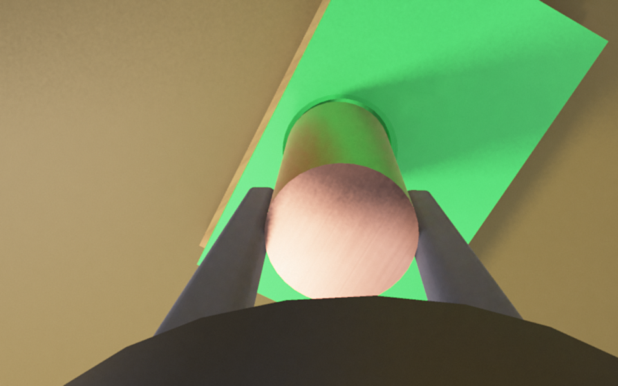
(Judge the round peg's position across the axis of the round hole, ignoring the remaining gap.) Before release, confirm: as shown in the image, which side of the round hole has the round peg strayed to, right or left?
Left
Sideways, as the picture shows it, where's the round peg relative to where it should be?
Too far left
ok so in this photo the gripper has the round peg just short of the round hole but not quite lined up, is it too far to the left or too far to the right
too far to the left
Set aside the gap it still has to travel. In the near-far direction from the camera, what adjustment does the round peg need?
Move it farther from the camera.
